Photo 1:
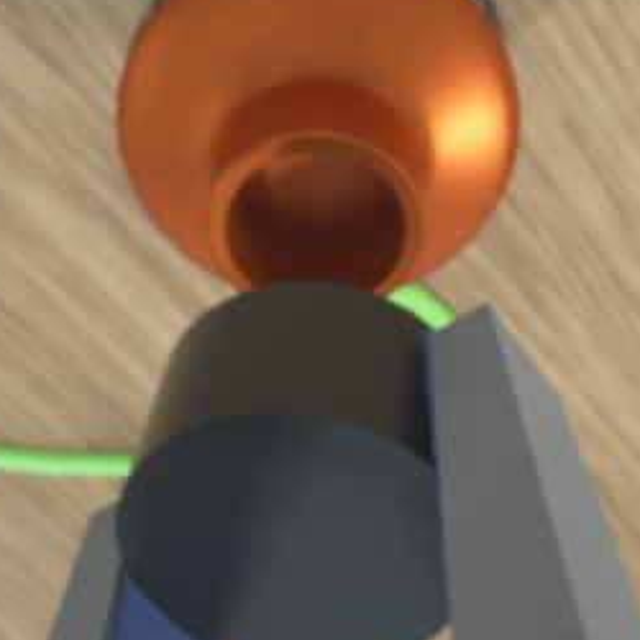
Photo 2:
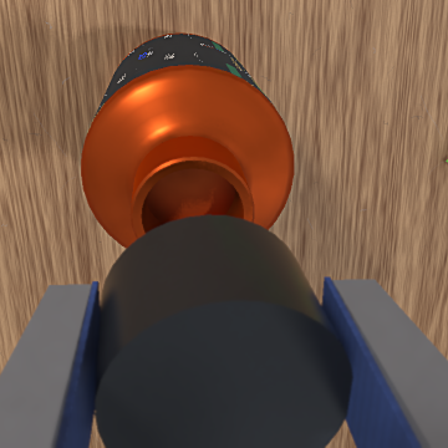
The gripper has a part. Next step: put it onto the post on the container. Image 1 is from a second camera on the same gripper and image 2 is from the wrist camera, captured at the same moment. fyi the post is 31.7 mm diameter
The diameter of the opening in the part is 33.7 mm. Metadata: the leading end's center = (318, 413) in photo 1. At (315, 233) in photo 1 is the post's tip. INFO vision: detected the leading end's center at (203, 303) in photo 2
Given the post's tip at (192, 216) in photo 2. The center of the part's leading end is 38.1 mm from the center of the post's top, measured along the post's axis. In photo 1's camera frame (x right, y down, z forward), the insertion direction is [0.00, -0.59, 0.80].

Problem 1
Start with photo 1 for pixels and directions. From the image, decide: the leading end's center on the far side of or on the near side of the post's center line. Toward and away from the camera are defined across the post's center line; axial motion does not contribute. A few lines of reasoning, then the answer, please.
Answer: Photo 1: leading end at (318, 413), post at (315, 233)
Photo 2: leading end at (203, 303), post at (192, 216)
Let g be the gap along the axis, d the offset away from photo 1's camera, and s the offset to the right in photo 1
s ≈ 1.0 mm
In photo 1 it looks 21.1 mm out along the axis: 0.53 g + 0.85 d = 21.1
In photo 2 it looks 15.9 mm out along the axis: 0.45 g - 0.66 d - 0.6 s = 15.9
Solving: g = 38.2 mm, d = 1.0 mm
Answer: far side
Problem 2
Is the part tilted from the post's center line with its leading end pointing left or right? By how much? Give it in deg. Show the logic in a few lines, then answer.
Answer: Leading end at (318, 413)
20 mm back along its center line: (297, 535)
If it were straight, that would be at (316, 537)
The difference has a component of 18.6 px left
At about 9.6 px/mm, that's 18.6 / 9.6 = 1.9 mm
Its back end leans asin(1.9 / 20) = 5° that way, so its leading end points right
Answer: right, 5°
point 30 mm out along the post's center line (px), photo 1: (311, 362)
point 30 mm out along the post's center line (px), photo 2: (200, 285)
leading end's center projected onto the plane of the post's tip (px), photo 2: (192, 210)
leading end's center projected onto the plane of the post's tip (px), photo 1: (322, 240)
